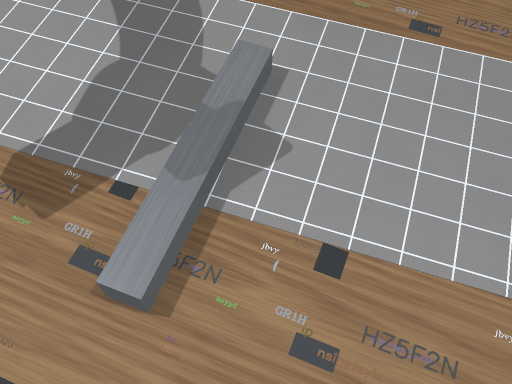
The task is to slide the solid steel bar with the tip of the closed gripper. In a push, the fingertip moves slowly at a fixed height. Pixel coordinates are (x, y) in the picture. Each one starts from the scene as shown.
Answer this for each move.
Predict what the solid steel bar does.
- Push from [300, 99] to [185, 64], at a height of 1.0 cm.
It slides, and turns counterclockwise by about 35° (seen from above).
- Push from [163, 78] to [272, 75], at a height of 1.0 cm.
It slides, and turns clockwise by about 15° (seen from above).
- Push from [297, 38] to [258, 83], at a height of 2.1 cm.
It slides along with almost no turn.
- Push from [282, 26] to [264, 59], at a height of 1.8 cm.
It slides along with almost no turn.
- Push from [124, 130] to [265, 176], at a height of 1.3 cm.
It slides, and turns clockwise by about 30° (seen from above).
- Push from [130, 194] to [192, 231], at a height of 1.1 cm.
It slides, and turns counterclockwise by about 20° (seen from above).
